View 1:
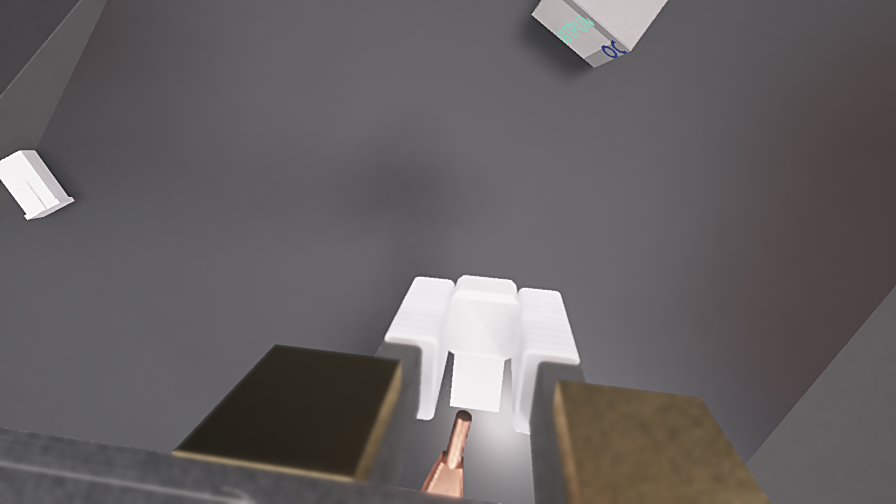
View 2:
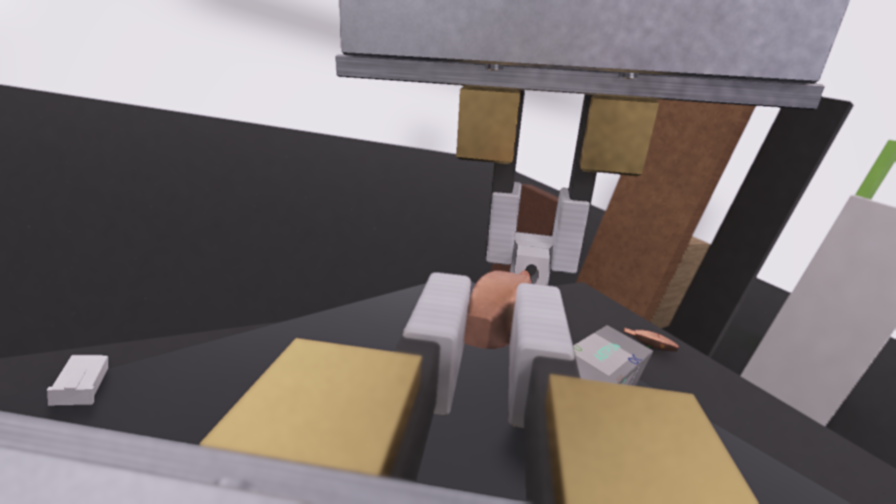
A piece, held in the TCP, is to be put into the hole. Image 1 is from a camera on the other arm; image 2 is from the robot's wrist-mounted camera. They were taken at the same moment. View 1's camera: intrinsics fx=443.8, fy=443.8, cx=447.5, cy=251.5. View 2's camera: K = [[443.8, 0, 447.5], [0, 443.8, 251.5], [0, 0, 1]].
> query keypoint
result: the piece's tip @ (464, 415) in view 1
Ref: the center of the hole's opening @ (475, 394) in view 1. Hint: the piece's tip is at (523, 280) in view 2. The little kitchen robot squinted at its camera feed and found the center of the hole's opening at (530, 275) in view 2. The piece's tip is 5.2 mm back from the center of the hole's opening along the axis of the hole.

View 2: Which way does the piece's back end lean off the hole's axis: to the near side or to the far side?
Near side

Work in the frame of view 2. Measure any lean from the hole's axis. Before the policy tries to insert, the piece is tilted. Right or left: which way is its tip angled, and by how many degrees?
Right, 9 degrees

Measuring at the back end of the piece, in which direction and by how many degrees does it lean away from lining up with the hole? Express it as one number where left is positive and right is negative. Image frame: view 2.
+9°

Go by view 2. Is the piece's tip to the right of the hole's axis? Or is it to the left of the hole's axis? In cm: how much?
Left, 0.19 cm

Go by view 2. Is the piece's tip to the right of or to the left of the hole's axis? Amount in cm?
Left, 0.19 cm

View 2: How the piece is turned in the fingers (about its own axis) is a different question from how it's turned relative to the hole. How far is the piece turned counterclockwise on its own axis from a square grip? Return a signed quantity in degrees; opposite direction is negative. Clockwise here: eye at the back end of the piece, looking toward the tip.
-1
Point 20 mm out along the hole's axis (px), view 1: (467, 478)
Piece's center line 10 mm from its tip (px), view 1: (452, 459)
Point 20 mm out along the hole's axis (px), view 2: (530, 300)
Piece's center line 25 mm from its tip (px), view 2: (506, 299)
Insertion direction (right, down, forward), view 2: [0.18, -0.27, 0.95]
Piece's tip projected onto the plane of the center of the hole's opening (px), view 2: (524, 274)
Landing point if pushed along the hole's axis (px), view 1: (466, 393)
